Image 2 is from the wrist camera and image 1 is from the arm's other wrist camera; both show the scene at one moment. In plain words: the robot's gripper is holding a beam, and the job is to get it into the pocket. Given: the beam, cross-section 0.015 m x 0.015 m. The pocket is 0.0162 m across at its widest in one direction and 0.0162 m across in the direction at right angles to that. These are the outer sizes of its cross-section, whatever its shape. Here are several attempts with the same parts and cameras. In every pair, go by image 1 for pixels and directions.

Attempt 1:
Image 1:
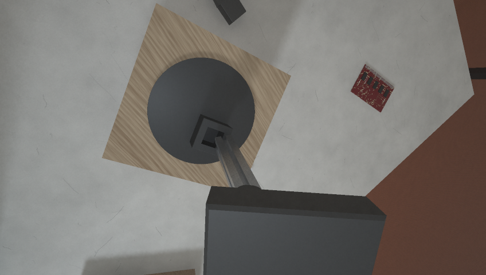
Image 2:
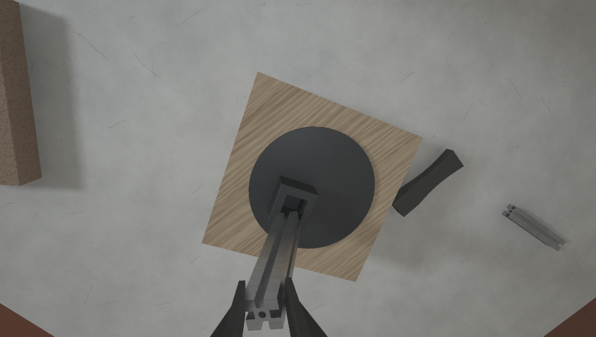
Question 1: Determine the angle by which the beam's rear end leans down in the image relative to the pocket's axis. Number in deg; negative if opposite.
12.7
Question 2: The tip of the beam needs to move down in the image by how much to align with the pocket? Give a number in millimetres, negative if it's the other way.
-4.7
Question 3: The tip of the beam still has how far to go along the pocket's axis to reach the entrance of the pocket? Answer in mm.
3.3 mm

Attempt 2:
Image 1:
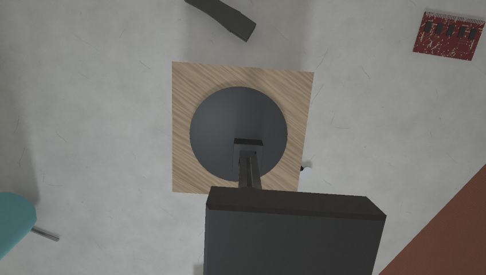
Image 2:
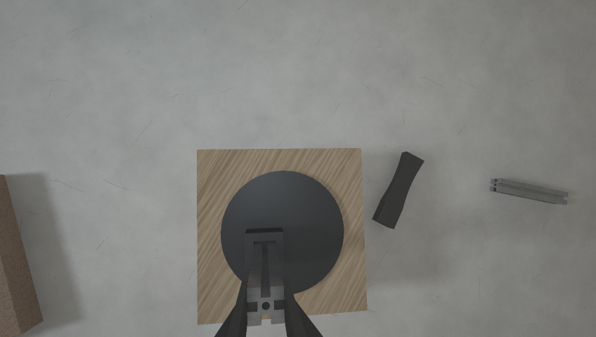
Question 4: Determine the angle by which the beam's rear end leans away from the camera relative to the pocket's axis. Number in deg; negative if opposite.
0.0
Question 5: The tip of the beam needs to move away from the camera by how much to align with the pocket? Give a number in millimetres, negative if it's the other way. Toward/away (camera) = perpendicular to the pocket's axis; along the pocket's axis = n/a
0.0
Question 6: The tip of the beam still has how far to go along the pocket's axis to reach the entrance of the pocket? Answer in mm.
Hard to tell at this size: roughly 0 to 10 mm. A closer look would help.

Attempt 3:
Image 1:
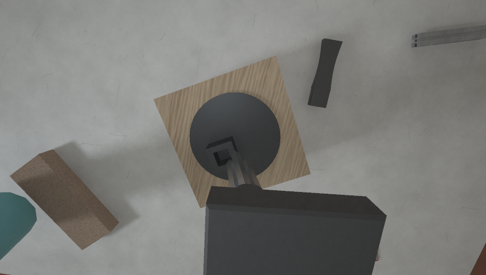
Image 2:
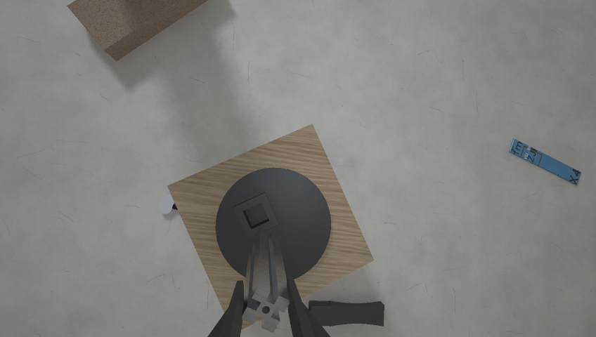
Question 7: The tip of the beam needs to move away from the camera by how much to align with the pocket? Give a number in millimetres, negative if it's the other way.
7.7
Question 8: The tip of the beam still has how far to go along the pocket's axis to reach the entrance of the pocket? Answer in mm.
Hard to tell at this size: roughly 3 to 28 mm. A closer look would help.

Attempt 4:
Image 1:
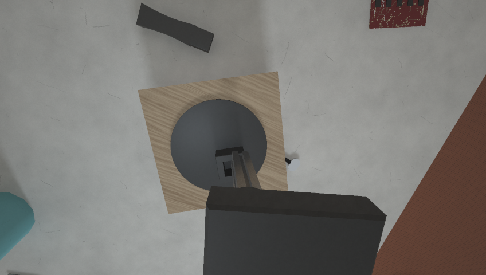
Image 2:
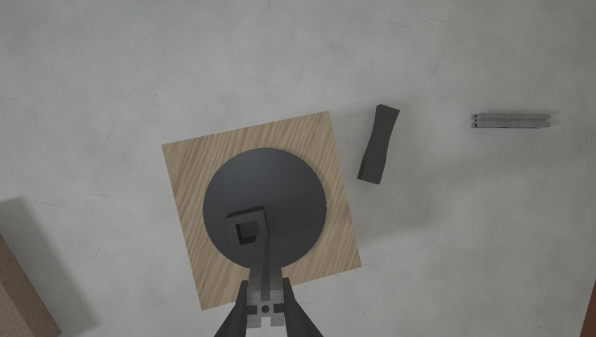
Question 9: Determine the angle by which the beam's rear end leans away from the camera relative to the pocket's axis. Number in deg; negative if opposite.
1.3
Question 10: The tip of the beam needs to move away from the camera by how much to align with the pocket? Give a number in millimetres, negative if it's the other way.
12.6
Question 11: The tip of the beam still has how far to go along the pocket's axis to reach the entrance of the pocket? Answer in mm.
Hard to tell at this size: roughly 0 to 13 mm. A closer look would help.
